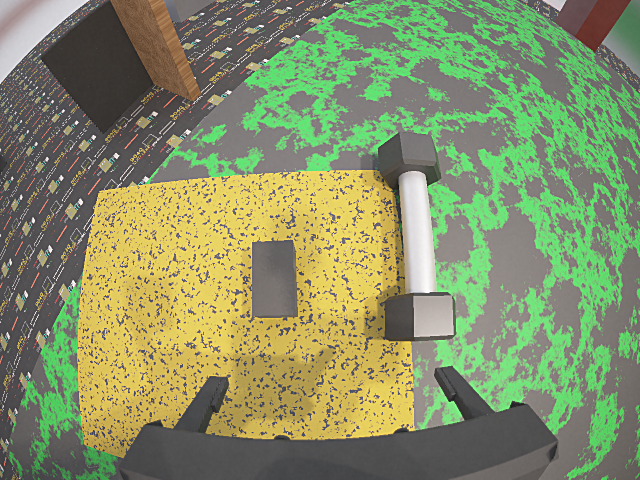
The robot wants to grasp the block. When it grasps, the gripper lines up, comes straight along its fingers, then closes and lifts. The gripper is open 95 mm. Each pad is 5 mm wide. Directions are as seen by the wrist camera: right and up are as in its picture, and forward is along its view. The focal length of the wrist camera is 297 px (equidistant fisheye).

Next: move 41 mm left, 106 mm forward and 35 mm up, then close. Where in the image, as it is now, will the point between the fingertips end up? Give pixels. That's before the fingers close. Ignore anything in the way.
(274, 275)

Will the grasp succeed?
Yes.

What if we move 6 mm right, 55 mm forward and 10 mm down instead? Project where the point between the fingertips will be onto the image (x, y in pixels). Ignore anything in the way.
(338, 356)

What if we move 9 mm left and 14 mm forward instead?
(313, 368)

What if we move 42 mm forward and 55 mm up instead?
(330, 254)

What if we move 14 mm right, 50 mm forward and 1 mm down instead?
(352, 345)

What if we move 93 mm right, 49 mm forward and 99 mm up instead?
(474, 183)

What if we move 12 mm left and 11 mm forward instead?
(306, 371)

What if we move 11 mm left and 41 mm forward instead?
(311, 349)

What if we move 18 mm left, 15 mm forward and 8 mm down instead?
(296, 381)
